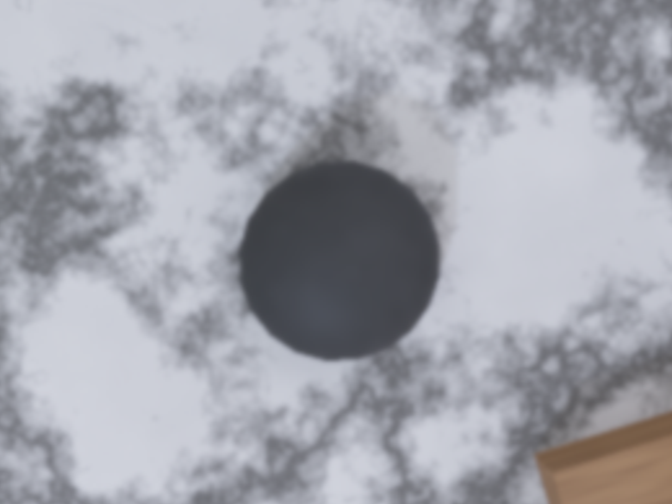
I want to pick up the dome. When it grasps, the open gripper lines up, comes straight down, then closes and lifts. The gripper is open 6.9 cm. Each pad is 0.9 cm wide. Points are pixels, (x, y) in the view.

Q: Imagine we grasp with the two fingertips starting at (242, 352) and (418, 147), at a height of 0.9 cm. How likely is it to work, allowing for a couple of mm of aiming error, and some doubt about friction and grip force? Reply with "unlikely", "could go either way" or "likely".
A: could go either way
